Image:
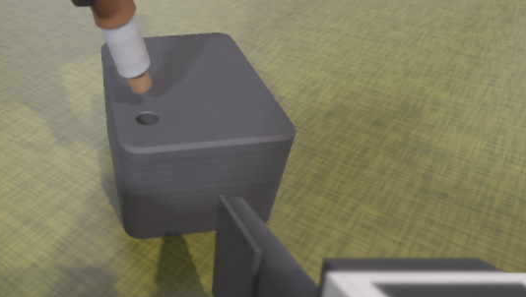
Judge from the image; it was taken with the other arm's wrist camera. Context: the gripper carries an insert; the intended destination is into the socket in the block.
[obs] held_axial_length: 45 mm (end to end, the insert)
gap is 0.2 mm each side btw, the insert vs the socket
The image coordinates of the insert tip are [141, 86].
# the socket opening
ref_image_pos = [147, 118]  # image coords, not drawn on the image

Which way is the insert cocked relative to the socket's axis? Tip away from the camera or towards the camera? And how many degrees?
away, 11°
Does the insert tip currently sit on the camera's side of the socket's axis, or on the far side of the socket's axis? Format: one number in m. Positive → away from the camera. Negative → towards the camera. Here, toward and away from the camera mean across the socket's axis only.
0.005
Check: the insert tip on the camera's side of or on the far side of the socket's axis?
far side
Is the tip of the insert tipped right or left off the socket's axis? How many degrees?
right, 17°
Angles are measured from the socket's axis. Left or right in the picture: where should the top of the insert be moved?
Right
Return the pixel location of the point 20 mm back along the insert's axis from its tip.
[114, 11]
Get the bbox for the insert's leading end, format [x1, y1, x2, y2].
[131, 79, 151, 93]
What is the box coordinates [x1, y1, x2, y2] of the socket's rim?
[136, 112, 158, 124]
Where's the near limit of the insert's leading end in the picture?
[142, 93]
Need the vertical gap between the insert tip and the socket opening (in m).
0.006 m
